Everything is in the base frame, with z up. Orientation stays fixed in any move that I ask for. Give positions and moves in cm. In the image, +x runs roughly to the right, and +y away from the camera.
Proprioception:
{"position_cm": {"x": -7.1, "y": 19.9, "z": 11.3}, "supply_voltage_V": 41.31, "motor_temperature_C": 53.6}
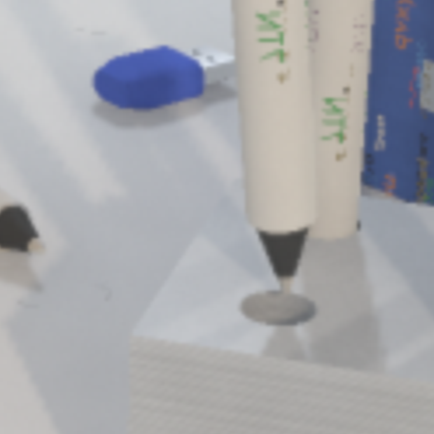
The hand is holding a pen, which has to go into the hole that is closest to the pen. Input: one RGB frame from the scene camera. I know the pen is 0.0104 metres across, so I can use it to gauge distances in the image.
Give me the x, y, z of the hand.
{"x": -7.1, "y": 19.9, "z": 11.3}
